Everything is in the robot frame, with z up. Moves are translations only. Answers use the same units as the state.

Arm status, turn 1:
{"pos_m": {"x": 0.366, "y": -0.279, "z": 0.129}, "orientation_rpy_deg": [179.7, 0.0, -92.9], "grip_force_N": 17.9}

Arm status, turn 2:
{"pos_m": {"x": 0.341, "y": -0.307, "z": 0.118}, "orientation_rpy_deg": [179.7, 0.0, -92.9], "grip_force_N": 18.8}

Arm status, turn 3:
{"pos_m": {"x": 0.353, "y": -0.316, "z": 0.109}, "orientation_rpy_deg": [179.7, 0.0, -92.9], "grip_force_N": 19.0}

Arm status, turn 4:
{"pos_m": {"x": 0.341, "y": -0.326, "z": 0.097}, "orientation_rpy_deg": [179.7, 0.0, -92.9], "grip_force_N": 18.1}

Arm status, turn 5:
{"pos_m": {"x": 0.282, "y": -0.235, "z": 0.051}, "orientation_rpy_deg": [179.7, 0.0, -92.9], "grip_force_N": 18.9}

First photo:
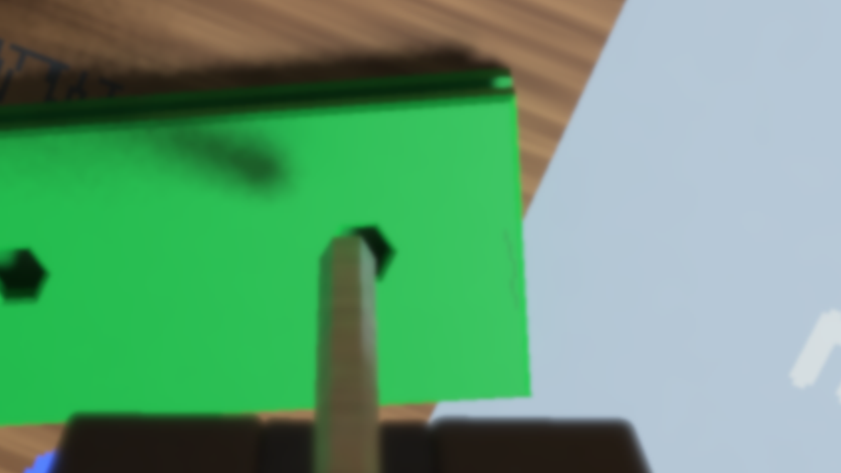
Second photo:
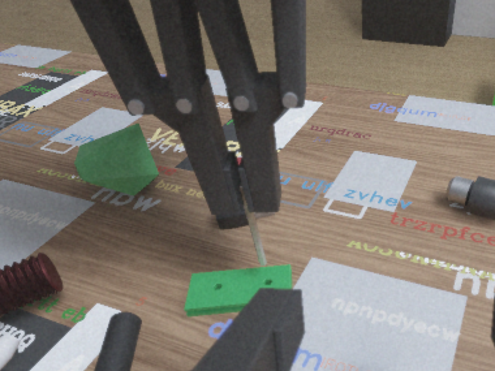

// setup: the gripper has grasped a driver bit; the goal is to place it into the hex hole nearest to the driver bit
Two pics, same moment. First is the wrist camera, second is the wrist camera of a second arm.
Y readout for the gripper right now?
-0.235
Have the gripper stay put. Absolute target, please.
{"x": 0.282, "y": -0.235, "z": 0.051}
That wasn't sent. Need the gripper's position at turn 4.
{"x": 0.341, "y": -0.326, "z": 0.097}
